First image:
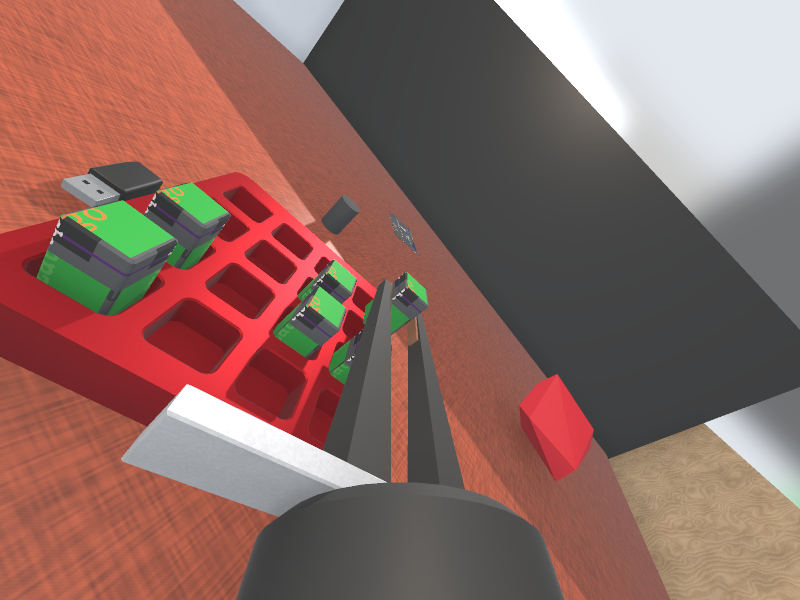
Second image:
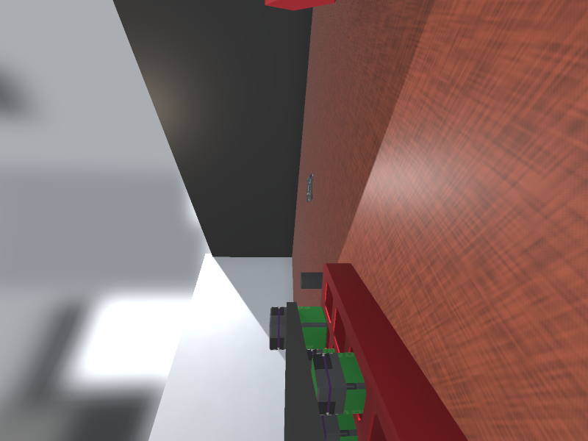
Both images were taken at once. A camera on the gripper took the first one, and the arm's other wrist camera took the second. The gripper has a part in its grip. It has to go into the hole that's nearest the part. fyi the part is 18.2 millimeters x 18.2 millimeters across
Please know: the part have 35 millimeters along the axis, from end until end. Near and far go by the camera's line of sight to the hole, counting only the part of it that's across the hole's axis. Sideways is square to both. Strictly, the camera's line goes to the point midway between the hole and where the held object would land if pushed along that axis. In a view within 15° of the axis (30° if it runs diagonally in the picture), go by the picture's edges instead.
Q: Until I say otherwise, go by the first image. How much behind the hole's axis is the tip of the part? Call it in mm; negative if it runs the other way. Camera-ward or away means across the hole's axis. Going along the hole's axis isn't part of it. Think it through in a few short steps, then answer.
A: The first image: tip at (374, 323), hole at (360, 330)
The second image: tip at (324, 326), hole at (338, 332)
Let g be the gap along the axis, d the offset away from the first image's camera, and s the offset downward in the first image
s ≈ 1.8 mm
In the first image it looks 9.4 mm out along the axis: 0.85 g + 0.53 d = 9.4
In the second image it looks -3.5 mm across the axis (down is positive): -0.92 d - 0.4 s = -3.5
Solving: g = 9.2 mm, d = 3.0 mm
Final answer: +3.0

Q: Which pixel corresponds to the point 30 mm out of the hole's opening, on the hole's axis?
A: (395, 302)

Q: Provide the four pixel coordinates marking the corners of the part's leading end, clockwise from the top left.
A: (365, 307), (385, 322), (383, 339), (363, 323)

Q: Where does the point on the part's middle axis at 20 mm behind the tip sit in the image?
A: (398, 304)

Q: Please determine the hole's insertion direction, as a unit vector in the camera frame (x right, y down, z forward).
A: [-0.72, 0.58, 0.38]

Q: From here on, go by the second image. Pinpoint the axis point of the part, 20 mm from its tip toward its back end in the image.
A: (293, 327)

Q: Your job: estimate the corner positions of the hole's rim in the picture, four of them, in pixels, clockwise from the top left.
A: (335, 305), (345, 331), (341, 362), (333, 332)

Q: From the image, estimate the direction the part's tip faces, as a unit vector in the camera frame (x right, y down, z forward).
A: [1.00, 0.01, 0.06]

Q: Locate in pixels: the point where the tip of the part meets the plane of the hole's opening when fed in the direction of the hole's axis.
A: (338, 326)

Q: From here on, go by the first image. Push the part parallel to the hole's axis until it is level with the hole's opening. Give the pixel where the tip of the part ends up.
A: (364, 331)
